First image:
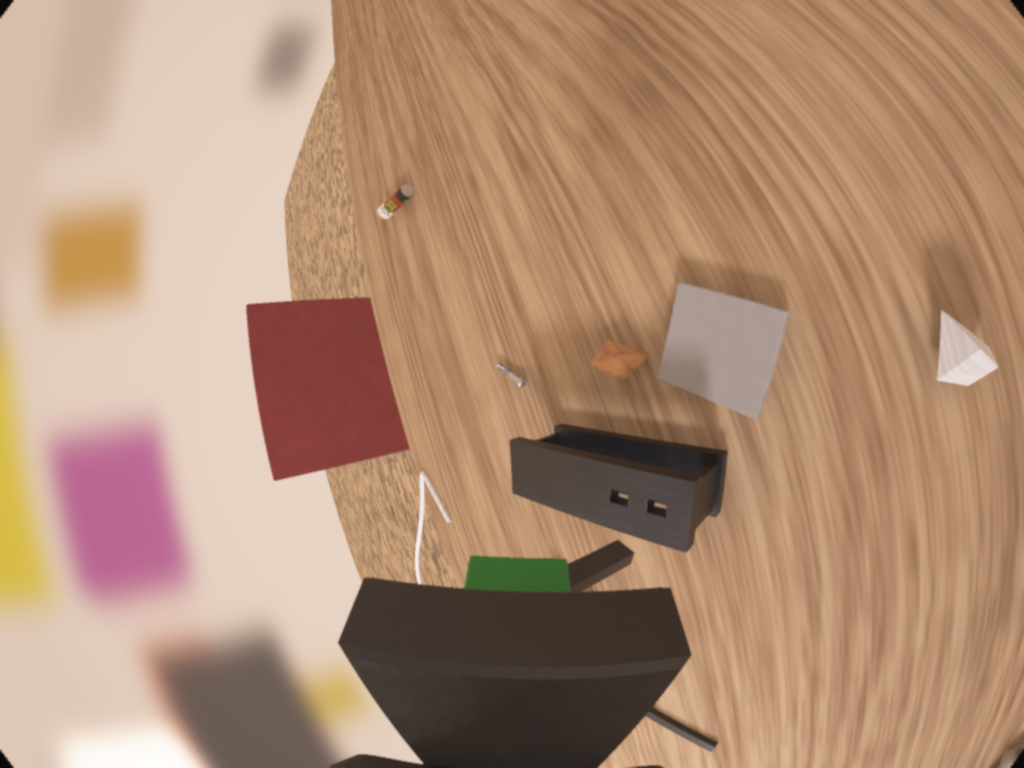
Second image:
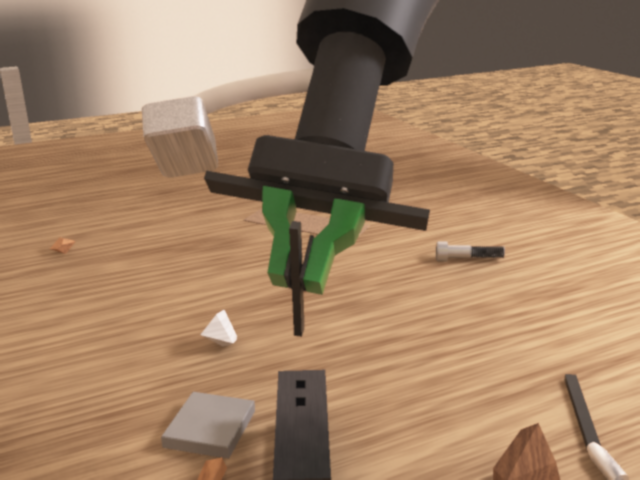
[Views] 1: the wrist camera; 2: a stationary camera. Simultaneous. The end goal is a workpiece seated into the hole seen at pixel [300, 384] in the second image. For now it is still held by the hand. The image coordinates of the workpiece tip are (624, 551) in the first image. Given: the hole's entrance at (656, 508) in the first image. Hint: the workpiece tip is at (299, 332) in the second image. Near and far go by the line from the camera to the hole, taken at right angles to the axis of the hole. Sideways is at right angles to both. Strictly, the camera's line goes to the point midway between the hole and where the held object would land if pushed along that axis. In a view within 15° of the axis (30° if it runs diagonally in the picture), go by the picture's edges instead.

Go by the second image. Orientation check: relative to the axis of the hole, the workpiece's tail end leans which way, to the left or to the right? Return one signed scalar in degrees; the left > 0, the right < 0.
0
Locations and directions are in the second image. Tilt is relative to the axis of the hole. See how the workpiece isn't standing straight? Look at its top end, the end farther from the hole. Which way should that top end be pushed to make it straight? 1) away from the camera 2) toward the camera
1
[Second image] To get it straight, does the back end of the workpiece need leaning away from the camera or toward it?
Away from the camera
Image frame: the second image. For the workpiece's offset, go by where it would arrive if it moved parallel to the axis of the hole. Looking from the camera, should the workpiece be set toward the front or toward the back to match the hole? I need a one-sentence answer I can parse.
It should be set toward the front.
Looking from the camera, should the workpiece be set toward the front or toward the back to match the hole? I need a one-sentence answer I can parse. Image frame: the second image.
It should be set toward the front.
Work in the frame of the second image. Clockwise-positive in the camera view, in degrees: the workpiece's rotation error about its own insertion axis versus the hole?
13°
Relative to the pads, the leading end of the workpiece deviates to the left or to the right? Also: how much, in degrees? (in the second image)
5 degrees right
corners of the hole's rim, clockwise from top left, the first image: (647, 499), (666, 504), (665, 517), (646, 512)
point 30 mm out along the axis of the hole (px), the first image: (612, 542)
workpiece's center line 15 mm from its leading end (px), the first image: (588, 570)
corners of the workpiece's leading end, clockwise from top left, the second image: (296, 327), (304, 328), (301, 336), (293, 335)
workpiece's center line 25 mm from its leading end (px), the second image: (297, 298)
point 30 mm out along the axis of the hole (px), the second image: (299, 341)
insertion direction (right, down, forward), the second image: [0.01, 0.91, 0.41]
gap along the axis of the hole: 32 mm
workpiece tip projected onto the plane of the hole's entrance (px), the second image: (300, 378)
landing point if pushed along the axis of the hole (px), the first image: (670, 512)
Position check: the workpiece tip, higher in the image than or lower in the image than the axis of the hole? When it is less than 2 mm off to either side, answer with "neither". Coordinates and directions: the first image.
lower
